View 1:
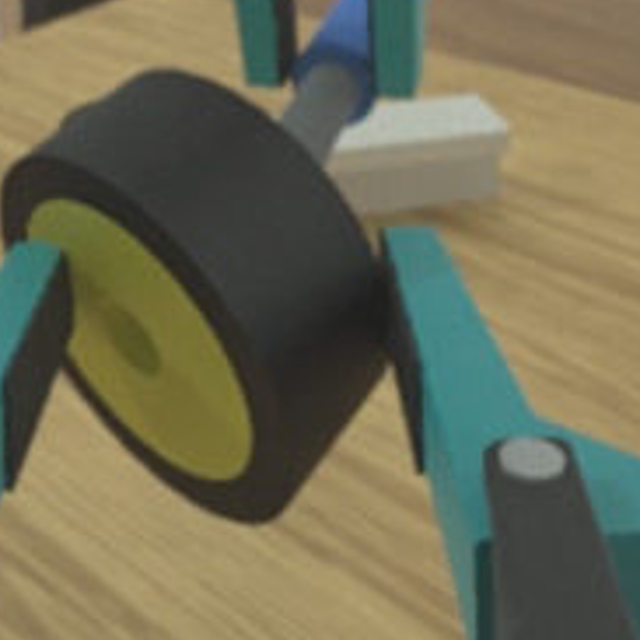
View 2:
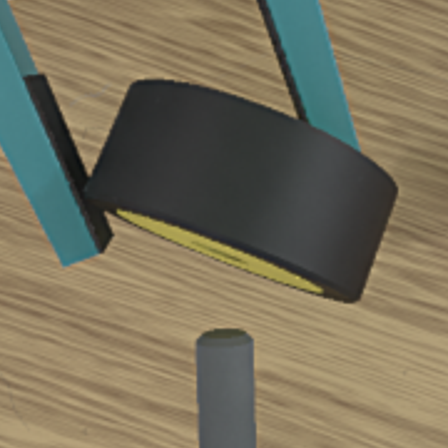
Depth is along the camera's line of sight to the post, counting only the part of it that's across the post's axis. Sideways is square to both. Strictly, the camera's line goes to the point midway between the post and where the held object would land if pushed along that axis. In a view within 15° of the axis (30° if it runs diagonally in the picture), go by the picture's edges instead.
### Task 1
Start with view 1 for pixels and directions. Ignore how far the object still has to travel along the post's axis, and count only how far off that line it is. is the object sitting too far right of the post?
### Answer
no

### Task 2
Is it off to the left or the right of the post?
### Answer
left

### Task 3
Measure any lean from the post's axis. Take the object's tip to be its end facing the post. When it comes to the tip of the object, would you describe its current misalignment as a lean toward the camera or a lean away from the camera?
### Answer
Toward

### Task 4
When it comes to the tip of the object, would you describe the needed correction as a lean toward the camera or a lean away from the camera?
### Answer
Away

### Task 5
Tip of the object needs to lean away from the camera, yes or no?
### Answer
Yes

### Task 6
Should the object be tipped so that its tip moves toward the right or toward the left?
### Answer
Its tip should move toward the left.

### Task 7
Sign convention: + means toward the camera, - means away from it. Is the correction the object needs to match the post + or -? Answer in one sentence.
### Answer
The correction is -.
